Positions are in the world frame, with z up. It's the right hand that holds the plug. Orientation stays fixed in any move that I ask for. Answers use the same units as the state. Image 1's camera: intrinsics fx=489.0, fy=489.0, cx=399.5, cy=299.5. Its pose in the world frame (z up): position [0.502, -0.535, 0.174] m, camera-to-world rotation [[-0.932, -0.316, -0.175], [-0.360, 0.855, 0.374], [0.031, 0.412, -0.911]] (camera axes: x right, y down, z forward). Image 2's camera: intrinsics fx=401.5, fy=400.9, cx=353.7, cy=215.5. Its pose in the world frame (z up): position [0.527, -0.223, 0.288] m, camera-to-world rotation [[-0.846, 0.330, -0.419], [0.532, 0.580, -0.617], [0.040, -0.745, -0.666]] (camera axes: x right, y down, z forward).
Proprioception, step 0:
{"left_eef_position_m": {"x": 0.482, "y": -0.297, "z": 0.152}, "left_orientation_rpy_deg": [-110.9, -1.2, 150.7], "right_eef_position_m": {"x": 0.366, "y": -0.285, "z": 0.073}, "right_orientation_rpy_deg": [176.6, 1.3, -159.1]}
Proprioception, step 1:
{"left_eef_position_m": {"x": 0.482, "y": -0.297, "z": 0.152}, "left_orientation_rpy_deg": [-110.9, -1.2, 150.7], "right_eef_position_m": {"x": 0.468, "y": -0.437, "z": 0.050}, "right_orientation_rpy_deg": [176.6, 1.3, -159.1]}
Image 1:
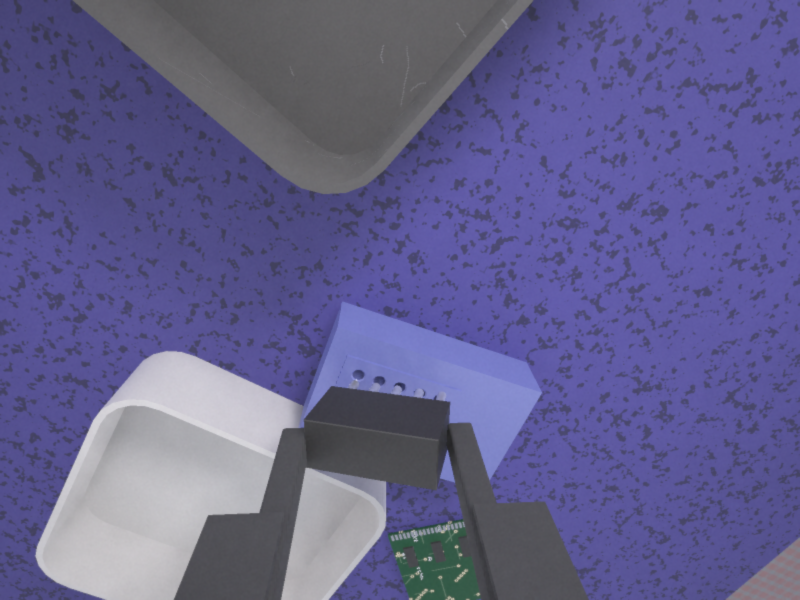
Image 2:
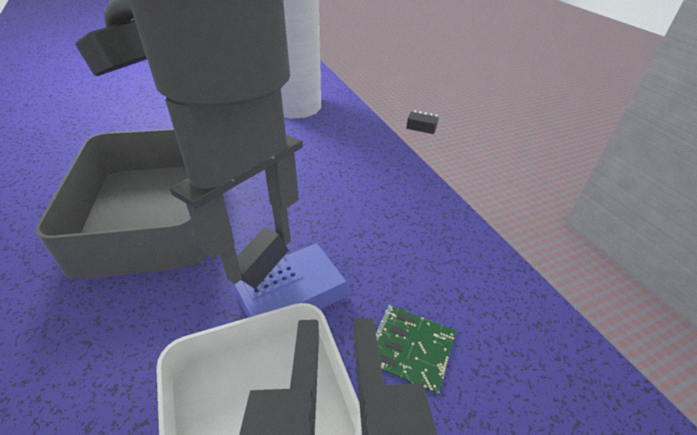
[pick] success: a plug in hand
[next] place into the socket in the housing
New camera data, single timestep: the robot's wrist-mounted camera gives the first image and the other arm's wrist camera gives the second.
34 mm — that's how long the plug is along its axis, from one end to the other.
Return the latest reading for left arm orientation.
[-110.9, -1.2, 150.7]
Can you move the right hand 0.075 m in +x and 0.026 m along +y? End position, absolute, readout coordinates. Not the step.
{"x": 0.543, "y": -0.411, "z": 0.050}
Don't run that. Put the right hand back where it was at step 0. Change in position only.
{"x": -0.102, "y": 0.152, "z": 0.023}
